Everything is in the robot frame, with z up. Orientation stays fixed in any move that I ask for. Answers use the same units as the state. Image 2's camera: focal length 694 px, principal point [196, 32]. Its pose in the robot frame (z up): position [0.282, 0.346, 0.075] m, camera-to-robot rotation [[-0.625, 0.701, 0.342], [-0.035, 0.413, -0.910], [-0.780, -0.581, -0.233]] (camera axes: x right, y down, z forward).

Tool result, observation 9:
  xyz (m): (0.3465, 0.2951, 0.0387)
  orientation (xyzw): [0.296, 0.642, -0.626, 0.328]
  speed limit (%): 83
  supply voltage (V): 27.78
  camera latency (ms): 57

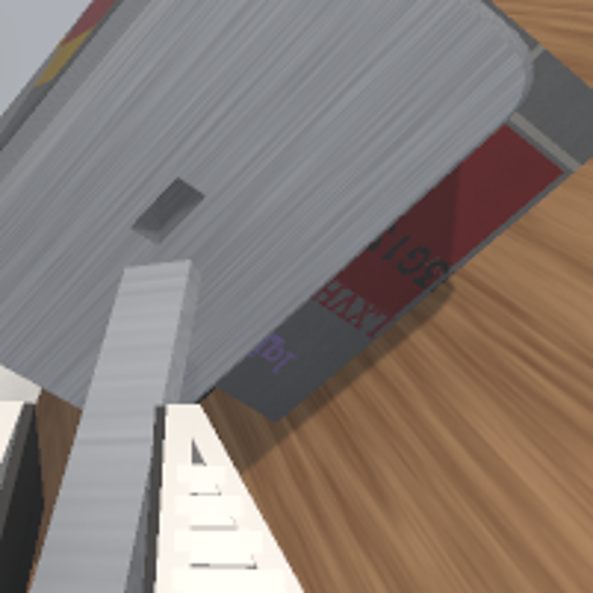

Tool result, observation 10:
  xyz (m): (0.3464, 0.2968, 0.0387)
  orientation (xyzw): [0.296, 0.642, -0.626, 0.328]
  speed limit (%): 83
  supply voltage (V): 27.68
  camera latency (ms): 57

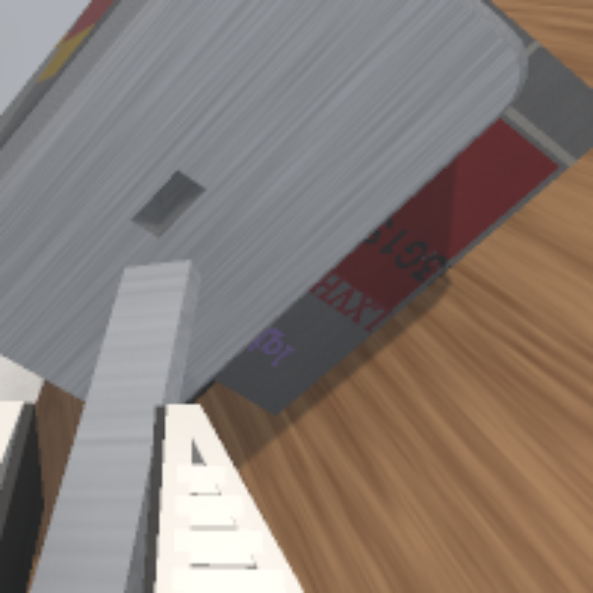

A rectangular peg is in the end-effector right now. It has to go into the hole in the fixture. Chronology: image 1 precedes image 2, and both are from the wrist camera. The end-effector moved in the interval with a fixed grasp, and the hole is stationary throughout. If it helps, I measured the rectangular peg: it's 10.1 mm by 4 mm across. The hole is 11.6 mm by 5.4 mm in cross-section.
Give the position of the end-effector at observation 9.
(0.3465, 0.2951, 0.0387)
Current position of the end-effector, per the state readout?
(0.3464, 0.2968, 0.0387)
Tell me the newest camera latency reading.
57 ms
